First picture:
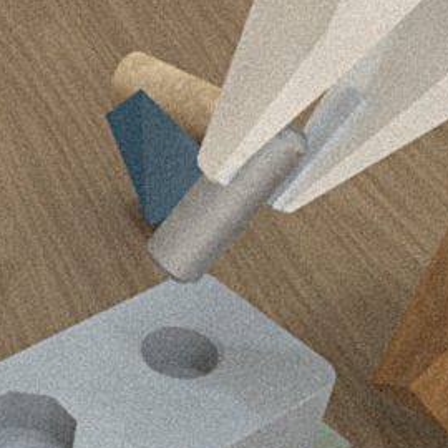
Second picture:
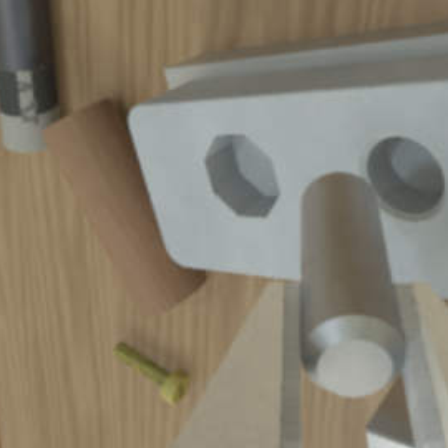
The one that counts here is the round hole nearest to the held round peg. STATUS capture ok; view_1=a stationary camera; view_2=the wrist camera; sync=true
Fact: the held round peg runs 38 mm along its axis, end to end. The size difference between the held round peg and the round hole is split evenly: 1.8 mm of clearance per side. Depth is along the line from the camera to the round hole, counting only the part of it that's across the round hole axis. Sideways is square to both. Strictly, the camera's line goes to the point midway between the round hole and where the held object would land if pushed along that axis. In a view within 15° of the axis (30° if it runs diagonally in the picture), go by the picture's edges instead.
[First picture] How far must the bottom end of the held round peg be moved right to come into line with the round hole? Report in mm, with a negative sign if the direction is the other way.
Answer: 5.3
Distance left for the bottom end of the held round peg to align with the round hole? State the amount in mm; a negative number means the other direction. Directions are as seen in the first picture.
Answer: -5.3
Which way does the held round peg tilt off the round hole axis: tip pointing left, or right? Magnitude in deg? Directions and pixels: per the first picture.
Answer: Left, 29°
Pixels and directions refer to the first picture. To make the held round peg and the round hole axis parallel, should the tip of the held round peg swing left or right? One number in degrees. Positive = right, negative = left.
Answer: 29
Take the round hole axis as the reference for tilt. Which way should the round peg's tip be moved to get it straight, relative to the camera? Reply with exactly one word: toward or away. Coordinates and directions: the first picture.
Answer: away
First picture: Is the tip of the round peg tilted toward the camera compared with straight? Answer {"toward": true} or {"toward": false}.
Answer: {"toward": true}
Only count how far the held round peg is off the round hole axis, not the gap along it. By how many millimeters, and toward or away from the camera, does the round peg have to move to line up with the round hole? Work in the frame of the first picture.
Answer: 2.0 mm toward the camera.
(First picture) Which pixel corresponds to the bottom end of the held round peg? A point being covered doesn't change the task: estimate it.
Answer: [167, 268]
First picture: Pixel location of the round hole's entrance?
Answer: [179, 348]
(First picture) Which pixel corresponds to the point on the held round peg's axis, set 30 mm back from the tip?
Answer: [261, 154]
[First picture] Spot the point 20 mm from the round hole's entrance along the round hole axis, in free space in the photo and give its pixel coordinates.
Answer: [192, 278]
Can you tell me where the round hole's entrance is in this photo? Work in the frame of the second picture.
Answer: [402, 178]
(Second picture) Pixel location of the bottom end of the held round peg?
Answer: [338, 198]
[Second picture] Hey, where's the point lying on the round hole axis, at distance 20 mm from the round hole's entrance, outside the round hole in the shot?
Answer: [355, 225]
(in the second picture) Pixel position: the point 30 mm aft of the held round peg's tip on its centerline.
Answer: [350, 323]
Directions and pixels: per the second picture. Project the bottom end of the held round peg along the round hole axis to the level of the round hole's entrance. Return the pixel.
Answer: [387, 153]
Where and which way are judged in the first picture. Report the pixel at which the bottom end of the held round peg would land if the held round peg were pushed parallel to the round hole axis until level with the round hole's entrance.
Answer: [156, 338]
